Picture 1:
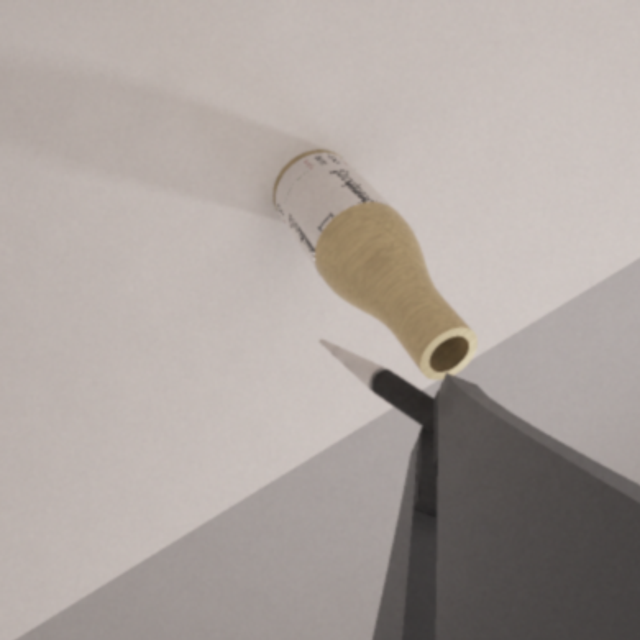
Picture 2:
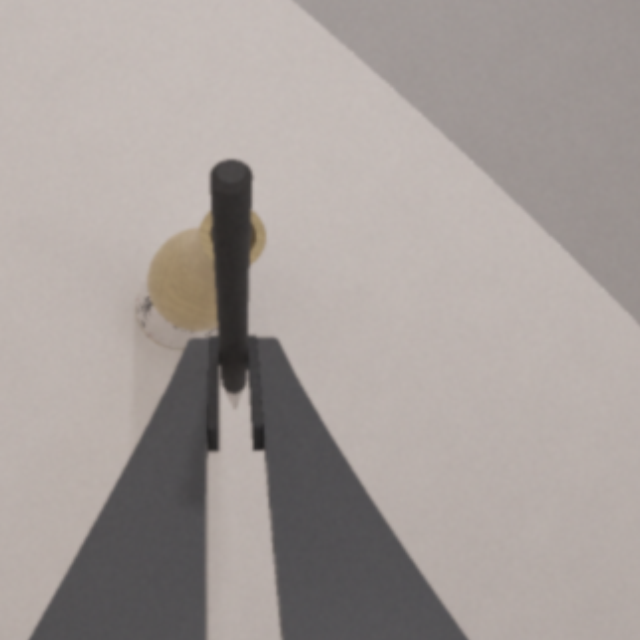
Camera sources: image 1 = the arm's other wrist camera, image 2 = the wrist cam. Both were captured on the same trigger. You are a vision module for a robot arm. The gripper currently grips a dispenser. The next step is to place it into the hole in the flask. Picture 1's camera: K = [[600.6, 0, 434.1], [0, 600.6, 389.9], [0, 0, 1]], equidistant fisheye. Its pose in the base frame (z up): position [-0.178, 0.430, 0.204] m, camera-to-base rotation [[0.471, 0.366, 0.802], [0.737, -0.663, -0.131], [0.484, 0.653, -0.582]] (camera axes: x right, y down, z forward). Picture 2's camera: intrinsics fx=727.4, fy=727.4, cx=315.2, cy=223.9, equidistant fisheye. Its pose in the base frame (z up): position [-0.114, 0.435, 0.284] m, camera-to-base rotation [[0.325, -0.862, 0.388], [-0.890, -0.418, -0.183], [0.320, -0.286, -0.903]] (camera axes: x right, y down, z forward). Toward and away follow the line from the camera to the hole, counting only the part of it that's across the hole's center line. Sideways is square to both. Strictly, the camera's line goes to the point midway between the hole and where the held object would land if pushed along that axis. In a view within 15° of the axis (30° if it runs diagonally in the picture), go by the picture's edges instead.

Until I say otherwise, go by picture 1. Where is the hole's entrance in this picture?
(449, 354)

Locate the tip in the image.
(321, 340)

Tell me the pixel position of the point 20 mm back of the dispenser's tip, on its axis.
(388, 386)

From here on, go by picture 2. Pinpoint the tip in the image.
(234, 407)

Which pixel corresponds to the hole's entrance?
(233, 235)

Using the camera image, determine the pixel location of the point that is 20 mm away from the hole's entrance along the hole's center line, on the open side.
(251, 211)

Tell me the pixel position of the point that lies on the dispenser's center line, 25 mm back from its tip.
(233, 369)

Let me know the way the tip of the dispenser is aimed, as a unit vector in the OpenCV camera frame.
[-0.09, 0.54, 0.84]

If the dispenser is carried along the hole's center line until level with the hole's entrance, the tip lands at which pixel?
(228, 408)

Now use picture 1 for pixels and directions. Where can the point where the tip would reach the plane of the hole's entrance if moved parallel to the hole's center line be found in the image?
(310, 322)

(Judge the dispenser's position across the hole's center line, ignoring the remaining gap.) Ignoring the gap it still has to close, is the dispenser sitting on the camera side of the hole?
Yes

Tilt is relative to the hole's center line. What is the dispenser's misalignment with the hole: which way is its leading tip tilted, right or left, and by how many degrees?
Left, 19 degrees

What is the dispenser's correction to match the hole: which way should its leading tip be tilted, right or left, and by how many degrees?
Right, 19 degrees
